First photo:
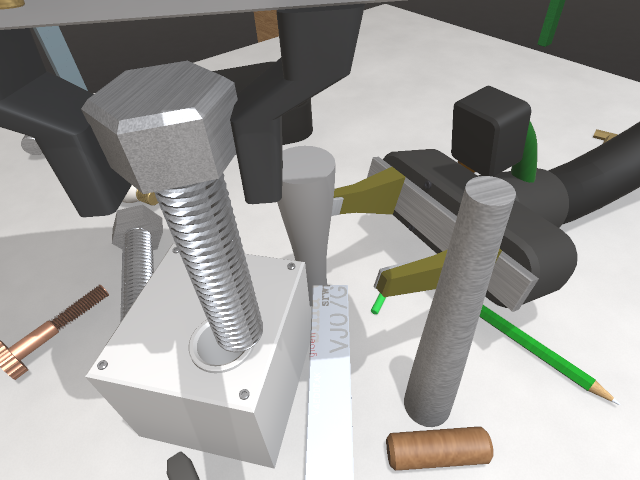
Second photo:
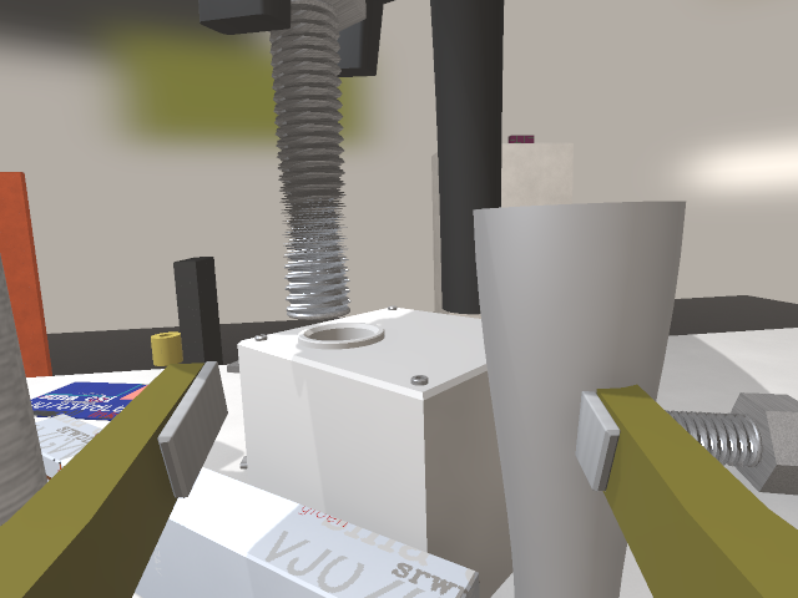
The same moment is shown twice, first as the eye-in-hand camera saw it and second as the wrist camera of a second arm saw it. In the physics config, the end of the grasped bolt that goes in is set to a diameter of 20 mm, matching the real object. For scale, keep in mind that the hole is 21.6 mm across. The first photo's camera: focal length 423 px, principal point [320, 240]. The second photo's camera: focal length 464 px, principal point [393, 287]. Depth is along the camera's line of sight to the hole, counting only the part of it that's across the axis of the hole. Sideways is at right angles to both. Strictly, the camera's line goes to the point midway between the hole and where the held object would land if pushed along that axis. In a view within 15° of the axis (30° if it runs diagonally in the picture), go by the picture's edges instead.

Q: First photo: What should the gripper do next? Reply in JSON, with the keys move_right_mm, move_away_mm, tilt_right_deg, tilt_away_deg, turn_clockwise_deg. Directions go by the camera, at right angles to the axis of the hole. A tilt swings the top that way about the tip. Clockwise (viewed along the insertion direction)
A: {"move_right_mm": -8.0, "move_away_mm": 4.9, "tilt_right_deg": 0, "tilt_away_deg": 0, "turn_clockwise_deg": 0}
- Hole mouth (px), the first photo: [221, 340]
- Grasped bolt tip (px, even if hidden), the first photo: [239, 332]
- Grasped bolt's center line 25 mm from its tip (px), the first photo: [227, 294]
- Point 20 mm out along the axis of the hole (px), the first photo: [210, 312]
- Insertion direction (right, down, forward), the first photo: [0.05, 0.71, 0.70]
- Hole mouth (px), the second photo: [341, 331]
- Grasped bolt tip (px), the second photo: [319, 313]
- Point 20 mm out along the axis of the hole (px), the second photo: [338, 269]
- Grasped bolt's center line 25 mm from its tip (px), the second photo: [314, 231]
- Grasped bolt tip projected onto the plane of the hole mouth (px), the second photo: [320, 337]
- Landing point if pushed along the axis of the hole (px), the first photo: [243, 341]
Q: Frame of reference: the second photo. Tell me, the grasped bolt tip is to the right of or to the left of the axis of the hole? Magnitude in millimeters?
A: Left, 6.7 mm
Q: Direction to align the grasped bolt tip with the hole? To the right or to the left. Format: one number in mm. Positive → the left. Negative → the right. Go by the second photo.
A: -6.7
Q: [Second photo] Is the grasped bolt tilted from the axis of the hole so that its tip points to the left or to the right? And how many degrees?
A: 0°
